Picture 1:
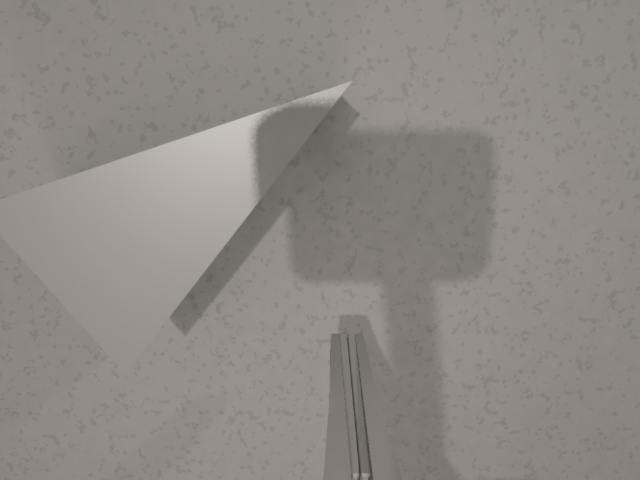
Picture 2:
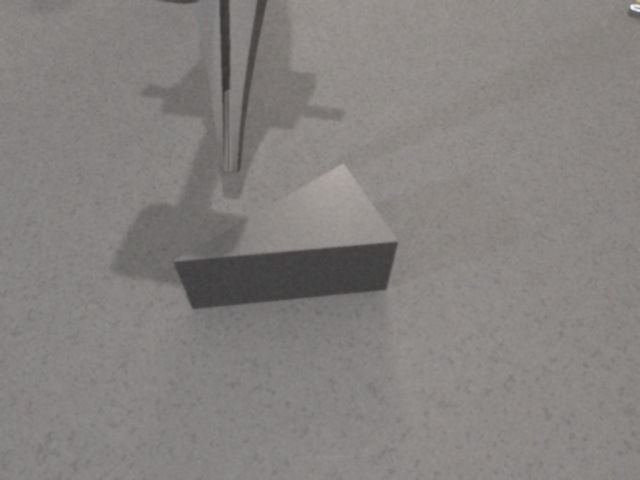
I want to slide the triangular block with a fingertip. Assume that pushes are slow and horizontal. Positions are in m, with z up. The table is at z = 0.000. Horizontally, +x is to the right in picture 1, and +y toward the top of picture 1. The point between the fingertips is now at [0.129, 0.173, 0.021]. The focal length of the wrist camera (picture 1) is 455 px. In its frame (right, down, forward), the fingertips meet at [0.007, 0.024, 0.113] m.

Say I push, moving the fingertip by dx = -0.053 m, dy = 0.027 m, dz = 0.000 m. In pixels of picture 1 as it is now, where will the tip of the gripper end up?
[118, 232]

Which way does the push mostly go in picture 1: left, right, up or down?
left

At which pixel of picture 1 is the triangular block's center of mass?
[170, 213]

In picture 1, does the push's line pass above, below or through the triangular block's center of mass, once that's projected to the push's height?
Below it

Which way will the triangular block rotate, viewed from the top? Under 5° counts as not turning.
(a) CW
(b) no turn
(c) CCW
a

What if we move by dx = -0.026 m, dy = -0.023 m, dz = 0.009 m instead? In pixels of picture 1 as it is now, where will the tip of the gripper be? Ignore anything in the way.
[240, 445]
